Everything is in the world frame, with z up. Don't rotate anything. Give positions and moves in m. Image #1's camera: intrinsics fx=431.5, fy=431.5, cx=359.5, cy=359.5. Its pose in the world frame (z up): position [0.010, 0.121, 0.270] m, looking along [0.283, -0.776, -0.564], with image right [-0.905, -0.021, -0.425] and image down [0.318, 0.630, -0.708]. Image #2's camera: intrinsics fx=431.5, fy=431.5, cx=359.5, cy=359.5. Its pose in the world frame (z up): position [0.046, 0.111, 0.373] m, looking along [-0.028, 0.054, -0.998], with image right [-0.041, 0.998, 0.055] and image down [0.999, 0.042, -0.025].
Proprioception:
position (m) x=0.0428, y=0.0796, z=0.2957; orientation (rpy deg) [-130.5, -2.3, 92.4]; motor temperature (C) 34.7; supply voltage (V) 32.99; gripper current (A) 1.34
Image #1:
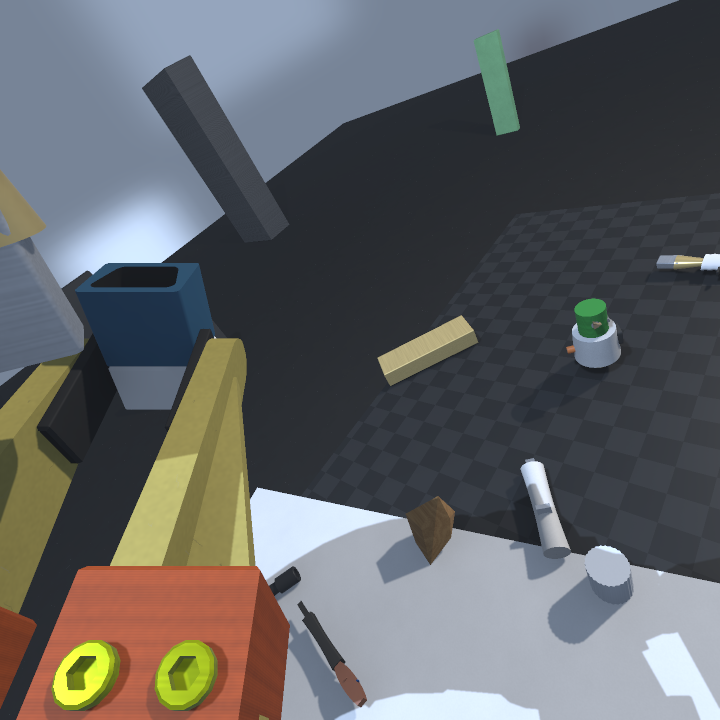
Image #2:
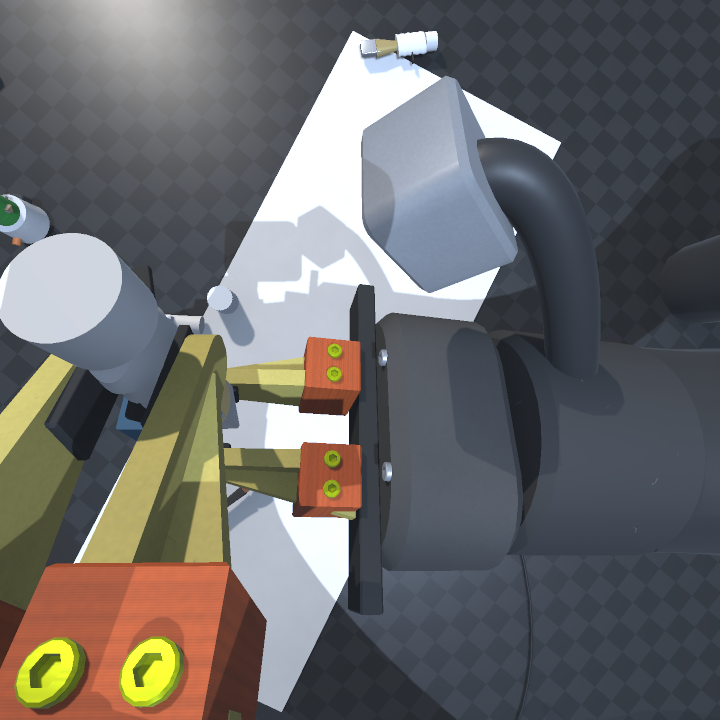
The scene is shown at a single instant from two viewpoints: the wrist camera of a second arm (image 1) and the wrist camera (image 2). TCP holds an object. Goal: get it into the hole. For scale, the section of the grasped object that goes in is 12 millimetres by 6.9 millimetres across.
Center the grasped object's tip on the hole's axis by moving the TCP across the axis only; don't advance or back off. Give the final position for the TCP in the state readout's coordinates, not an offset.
x=0.0413, y=0.0579, z=0.2937
